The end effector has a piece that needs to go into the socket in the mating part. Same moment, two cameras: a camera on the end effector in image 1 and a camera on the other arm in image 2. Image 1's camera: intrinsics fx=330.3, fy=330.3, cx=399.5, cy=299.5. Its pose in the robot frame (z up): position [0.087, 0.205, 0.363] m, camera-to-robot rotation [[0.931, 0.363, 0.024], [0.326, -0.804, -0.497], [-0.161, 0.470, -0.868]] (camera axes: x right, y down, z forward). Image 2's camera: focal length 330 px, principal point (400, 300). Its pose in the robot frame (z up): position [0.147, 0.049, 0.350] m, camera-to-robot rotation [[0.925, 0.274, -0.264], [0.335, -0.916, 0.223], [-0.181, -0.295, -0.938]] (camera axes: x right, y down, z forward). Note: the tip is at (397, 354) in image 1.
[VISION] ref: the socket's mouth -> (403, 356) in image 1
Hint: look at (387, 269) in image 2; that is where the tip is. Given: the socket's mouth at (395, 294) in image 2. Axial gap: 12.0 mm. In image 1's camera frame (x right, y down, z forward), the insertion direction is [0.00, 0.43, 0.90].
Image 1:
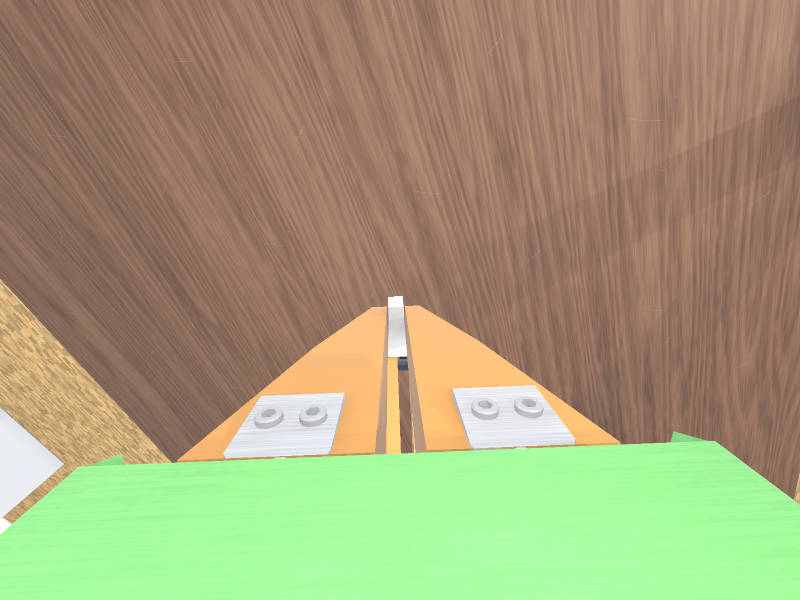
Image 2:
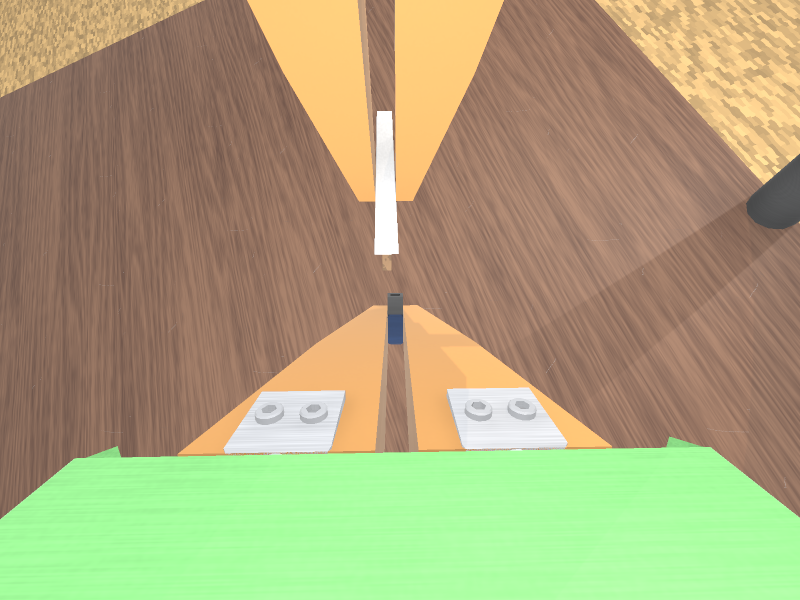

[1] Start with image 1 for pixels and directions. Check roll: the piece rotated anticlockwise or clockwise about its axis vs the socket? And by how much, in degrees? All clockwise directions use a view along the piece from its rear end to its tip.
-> Can't tell exactly from this view: probably between 24° clockwise and 11° anticlockwise. A closer look or another angle would help.
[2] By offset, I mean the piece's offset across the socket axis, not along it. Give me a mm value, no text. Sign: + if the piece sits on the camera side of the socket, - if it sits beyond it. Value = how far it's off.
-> 1.8
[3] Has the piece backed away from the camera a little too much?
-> No
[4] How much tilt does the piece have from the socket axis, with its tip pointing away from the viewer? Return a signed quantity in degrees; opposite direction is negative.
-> -3
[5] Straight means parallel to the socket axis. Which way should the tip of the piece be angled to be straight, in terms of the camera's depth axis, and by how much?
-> Away from the camera, 3°
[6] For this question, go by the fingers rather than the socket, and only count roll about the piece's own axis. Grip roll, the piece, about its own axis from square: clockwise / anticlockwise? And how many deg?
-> Can't tell exactly from this view: probably between 29° clockwise and 7° anticlockwise. I'd look again from closer, or from another side.
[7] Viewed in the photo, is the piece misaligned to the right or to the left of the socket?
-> Left
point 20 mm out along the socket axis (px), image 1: (403, 346)
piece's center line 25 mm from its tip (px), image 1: (396, 336)
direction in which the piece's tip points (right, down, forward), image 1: [0.00, 0.48, 0.88]
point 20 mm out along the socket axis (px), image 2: (394, 250)
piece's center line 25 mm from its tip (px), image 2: (386, 209)
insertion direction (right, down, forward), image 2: [0.01, 0.95, 0.33]
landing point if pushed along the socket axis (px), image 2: (387, 296)
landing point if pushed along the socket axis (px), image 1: (397, 359)
